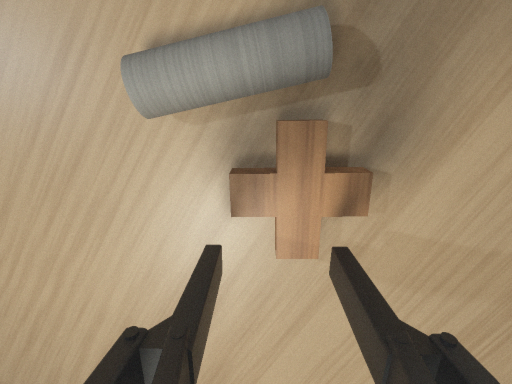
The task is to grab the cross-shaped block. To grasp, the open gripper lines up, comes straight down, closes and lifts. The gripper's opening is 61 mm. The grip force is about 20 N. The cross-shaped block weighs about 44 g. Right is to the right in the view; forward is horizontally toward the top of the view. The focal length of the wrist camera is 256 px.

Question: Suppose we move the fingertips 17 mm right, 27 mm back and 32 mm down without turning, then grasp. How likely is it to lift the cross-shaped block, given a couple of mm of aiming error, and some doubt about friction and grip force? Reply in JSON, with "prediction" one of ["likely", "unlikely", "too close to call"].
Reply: {"prediction": "unlikely"}

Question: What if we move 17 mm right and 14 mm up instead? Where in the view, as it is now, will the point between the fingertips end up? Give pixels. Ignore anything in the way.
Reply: (310, 275)

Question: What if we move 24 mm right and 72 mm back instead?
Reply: (309, 357)

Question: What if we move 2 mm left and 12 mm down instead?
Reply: (271, 249)
